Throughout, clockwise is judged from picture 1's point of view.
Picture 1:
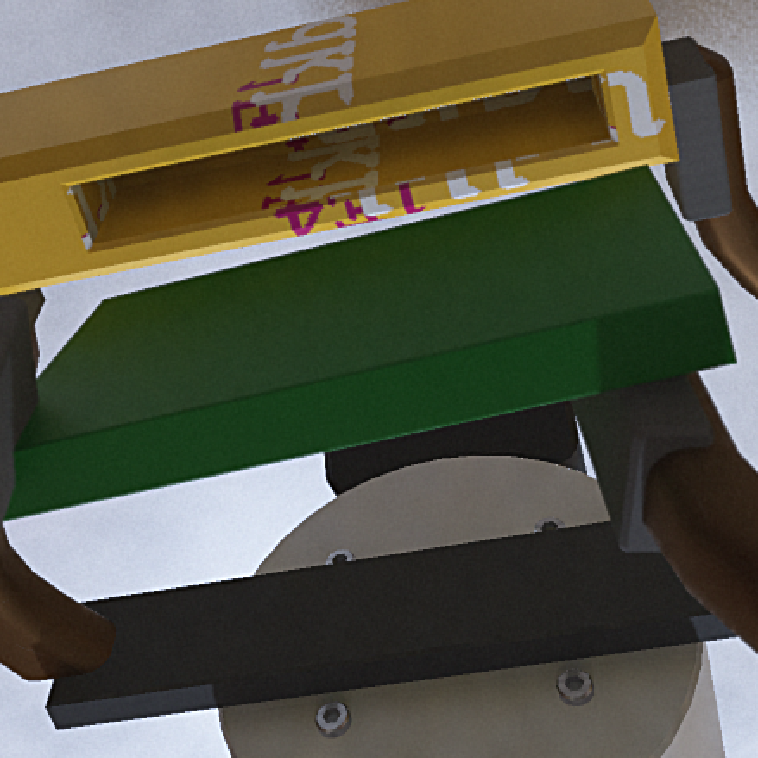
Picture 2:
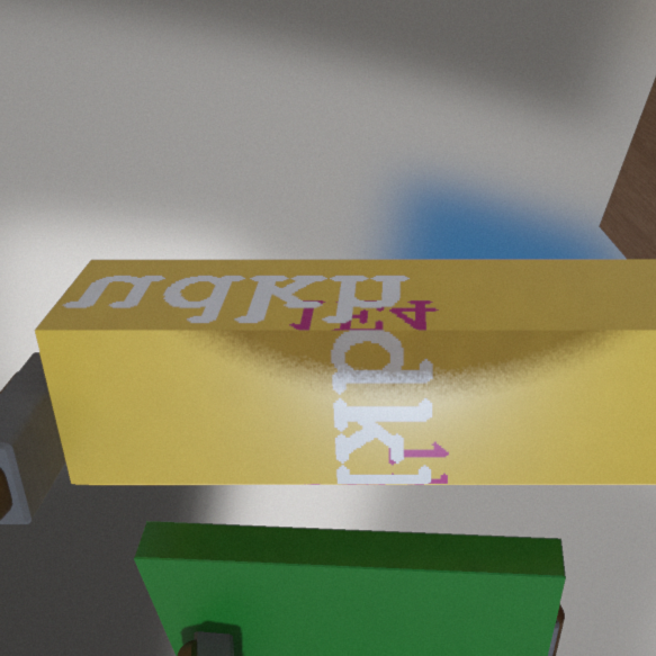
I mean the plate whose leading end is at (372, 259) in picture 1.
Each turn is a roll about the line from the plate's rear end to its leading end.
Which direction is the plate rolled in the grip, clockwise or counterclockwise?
Counterclockwise
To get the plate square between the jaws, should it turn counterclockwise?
No
